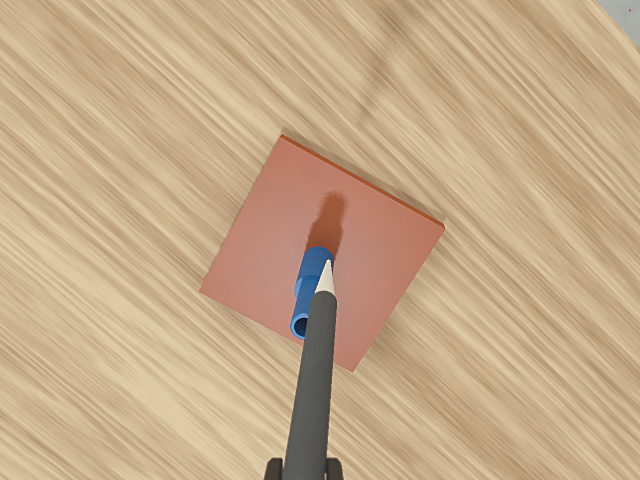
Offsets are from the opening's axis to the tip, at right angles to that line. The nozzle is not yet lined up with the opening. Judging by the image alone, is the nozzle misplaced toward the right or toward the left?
Toward the right
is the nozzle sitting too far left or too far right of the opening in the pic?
too far right
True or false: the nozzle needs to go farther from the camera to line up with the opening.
True
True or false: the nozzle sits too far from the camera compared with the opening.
False
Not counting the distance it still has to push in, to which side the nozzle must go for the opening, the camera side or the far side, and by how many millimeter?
To the far side, 26.5 mm.
